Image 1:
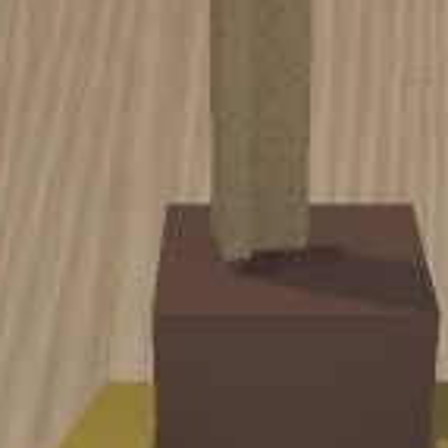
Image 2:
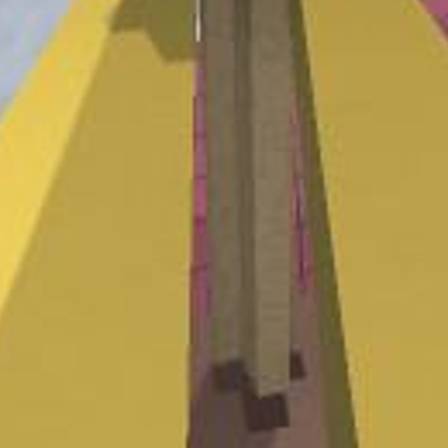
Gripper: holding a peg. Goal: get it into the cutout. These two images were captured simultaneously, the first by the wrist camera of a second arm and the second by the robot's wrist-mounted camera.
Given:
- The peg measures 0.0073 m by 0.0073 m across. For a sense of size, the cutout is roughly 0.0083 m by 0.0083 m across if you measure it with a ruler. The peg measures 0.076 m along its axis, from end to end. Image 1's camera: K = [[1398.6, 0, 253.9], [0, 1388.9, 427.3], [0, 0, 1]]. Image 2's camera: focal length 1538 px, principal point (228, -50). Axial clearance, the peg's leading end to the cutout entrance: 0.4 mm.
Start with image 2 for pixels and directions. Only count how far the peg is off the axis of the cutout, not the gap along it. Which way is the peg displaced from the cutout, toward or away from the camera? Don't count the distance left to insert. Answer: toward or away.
away

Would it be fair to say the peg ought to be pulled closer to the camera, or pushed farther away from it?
pulled

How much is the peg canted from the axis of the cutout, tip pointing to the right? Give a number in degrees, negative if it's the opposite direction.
-6

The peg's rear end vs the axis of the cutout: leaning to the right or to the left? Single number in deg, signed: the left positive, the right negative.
-6

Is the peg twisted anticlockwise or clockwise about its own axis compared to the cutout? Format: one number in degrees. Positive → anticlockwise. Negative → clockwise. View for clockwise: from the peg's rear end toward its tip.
9
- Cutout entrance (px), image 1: (292, 254)
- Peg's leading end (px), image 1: (261, 249)
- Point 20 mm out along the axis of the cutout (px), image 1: (296, 14)
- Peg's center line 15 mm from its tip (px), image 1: (261, 67)
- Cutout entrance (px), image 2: (262, 393)
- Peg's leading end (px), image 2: (261, 368)
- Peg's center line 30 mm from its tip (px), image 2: (257, 100)
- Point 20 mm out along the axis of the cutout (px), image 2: (235, 224)
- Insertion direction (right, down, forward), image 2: [0.12, 0.85, 0.52]
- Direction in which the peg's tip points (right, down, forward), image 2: [0.02, 0.86, 0.51]
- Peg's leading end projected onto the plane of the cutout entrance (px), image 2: (261, 371)
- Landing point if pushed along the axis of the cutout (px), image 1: (261, 253)
